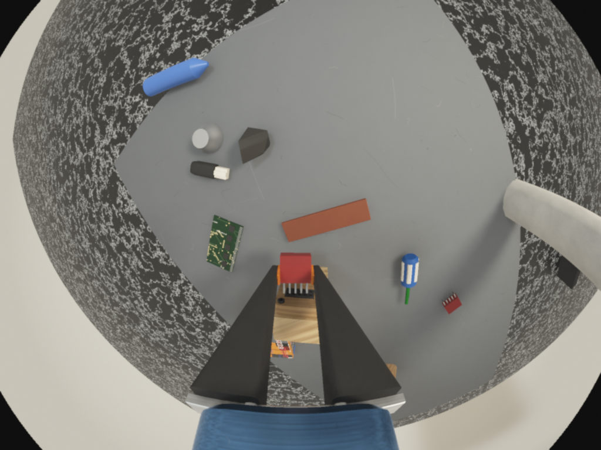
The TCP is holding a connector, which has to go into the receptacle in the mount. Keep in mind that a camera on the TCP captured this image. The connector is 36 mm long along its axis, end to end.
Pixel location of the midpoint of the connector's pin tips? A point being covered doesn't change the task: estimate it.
[295, 291]
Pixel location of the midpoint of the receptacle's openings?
[299, 292]
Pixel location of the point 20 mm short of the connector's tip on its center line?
[295, 271]
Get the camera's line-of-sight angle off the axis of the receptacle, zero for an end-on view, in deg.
49
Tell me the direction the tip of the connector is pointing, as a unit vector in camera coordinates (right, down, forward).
[0.00, 0.99, 0.12]
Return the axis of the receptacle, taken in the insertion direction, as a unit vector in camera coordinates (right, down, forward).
[0.00, 0.93, 0.37]
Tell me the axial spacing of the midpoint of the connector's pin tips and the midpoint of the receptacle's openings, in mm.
3
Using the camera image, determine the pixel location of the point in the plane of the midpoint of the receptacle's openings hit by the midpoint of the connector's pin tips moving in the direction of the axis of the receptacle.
[295, 294]
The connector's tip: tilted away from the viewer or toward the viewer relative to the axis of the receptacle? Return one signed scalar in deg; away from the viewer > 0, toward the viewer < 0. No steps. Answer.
-15
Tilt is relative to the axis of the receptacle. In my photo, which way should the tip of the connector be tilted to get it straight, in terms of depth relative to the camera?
Away from the camera
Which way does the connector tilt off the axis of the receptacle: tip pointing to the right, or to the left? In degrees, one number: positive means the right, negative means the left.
0
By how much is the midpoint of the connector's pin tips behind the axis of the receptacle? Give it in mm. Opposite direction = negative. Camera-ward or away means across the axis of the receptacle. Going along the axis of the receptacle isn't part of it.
-3
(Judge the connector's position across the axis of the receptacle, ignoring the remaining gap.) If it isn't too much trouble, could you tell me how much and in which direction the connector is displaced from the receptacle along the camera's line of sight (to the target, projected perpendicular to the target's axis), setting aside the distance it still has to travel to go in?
3 mm toward the camera
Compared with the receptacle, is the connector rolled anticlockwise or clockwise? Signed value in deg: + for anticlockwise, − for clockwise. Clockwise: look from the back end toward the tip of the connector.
7
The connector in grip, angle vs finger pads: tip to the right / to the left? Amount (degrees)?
0°
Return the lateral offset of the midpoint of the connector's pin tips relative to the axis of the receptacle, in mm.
5
